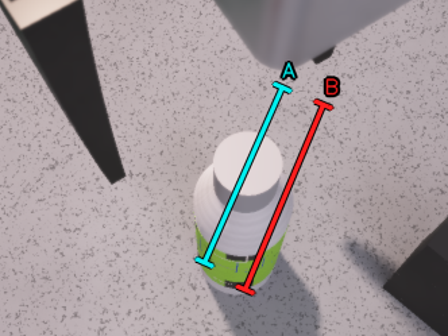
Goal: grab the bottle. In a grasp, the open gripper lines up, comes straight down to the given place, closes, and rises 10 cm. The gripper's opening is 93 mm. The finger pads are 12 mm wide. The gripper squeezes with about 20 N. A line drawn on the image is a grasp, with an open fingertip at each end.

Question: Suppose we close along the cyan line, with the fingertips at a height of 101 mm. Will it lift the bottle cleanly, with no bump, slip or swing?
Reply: Yes.
